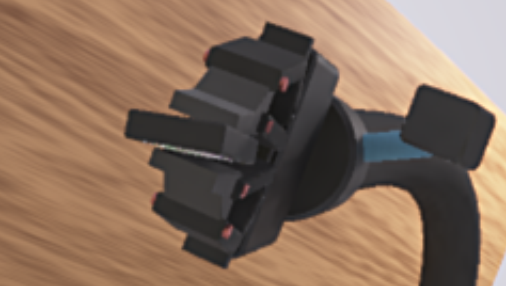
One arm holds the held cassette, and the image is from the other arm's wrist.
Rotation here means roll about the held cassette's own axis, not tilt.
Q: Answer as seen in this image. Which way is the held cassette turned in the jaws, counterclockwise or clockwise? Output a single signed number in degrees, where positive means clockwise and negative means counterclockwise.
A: -12

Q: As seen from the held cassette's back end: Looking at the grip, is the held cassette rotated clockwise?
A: yes

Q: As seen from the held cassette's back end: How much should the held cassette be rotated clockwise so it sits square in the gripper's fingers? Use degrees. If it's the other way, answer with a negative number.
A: -12
